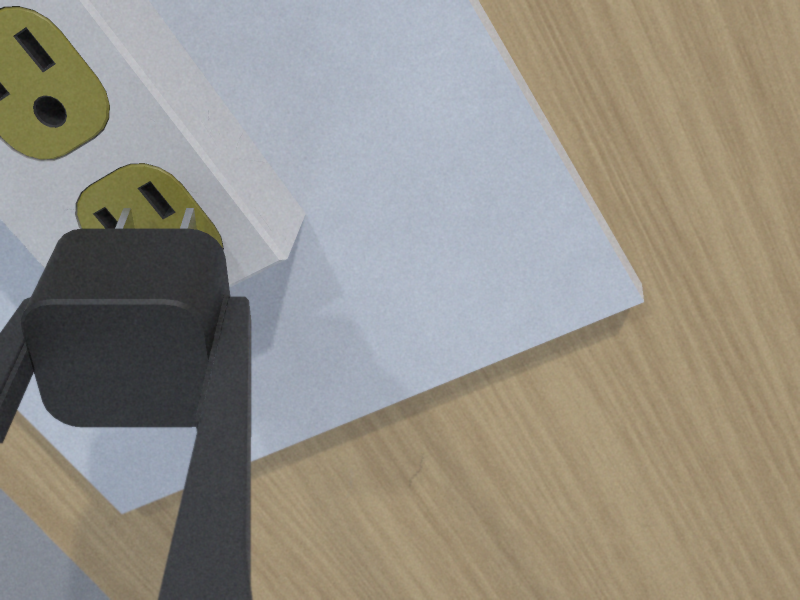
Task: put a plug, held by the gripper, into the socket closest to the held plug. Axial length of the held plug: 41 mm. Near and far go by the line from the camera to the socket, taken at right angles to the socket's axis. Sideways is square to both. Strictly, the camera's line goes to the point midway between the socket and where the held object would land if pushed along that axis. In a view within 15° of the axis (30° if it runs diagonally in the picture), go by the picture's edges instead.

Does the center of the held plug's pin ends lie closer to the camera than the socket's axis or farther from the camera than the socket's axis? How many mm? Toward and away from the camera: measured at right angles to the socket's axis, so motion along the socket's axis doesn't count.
Closer, 3.2 mm
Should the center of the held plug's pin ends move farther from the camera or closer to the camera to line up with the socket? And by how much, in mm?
Farther, 3.2 mm
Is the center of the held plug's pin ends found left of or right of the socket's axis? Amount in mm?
Right, 3.6 mm
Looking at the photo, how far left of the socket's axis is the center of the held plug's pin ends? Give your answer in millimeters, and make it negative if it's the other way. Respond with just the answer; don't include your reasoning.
-3.6
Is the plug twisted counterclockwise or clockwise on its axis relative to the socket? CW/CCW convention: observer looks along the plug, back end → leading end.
Clockwise
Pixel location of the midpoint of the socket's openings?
(149, 231)
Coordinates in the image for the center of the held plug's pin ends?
(164, 241)
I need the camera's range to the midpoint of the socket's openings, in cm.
22.2 cm
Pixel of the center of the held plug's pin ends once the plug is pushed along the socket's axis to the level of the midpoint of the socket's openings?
(171, 230)
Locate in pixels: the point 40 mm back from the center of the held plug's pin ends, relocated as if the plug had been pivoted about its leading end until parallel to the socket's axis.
(93, 358)
